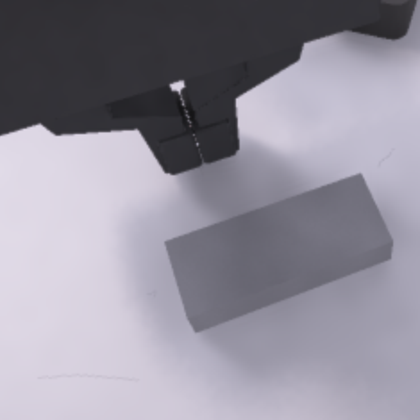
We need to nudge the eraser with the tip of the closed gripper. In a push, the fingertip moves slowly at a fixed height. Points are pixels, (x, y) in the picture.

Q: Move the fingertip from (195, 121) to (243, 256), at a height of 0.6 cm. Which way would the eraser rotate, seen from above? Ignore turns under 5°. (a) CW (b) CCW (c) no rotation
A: b
